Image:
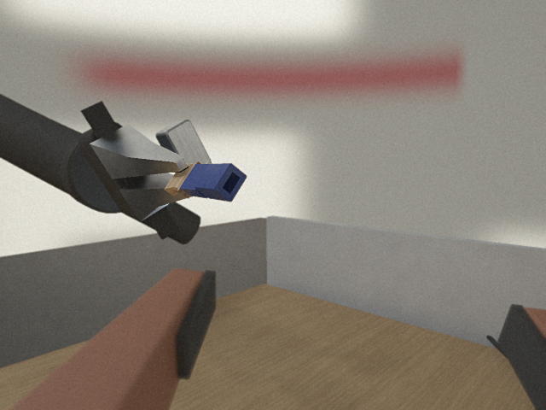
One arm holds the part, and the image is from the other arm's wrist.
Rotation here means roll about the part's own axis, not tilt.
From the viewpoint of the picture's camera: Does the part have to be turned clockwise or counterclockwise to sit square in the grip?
Clockwise
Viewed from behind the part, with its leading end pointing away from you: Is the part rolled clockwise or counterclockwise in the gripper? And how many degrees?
25 degrees clockwise
